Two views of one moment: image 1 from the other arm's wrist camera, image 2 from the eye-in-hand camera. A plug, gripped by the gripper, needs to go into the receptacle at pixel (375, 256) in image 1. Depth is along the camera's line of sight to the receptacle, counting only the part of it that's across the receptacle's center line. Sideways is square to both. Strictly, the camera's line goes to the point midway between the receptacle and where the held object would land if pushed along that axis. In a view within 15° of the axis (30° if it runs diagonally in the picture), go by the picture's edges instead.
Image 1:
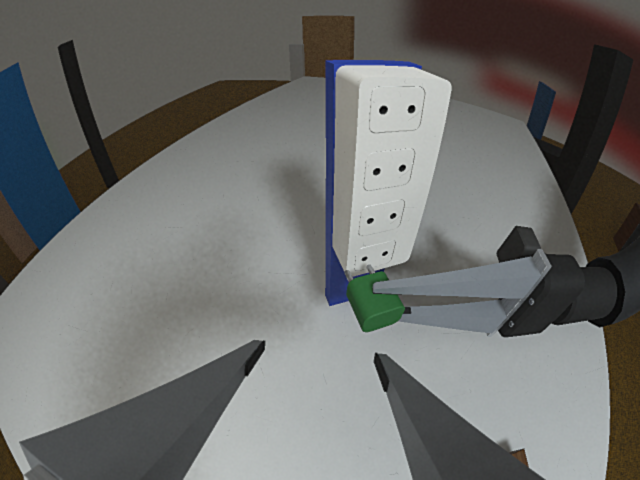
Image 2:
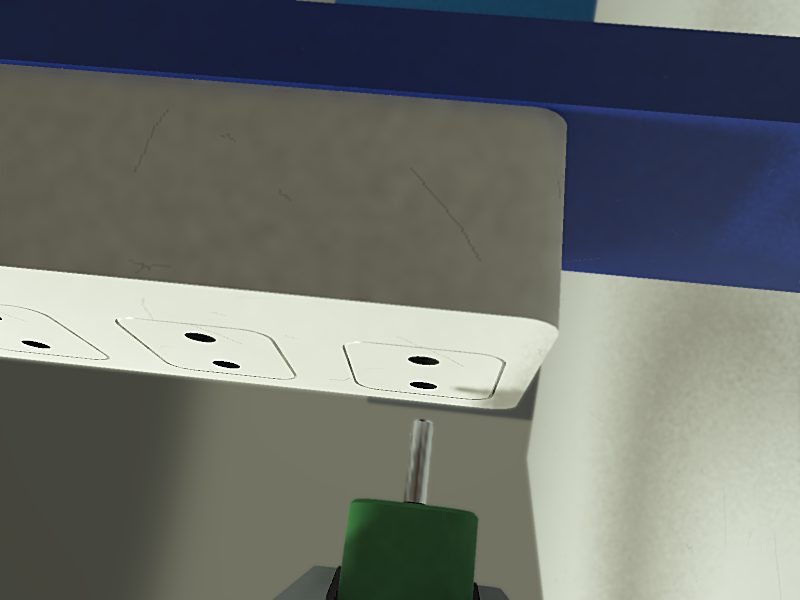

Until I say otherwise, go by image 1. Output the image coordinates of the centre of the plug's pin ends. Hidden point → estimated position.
[357, 268]

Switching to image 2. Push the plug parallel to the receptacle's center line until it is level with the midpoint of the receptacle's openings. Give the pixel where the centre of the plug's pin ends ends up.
[425, 395]

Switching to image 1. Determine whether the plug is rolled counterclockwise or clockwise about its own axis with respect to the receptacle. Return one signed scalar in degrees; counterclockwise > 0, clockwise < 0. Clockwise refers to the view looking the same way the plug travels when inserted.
-1

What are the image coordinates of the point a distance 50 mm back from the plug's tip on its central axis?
[383, 320]

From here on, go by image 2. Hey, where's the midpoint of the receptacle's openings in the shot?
[423, 373]

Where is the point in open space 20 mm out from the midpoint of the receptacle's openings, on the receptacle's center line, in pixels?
[412, 480]

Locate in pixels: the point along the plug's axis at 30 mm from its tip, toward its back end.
[406, 580]

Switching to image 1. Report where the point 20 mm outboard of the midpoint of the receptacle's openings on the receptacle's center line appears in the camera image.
[385, 274]

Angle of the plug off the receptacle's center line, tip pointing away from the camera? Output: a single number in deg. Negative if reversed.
0

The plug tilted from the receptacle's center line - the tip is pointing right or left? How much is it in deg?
0°

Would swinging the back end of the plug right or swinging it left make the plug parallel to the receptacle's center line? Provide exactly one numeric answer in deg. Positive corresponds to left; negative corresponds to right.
0

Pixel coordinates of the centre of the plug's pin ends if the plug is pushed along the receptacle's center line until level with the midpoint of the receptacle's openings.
[354, 261]

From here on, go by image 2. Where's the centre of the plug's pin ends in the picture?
[422, 429]
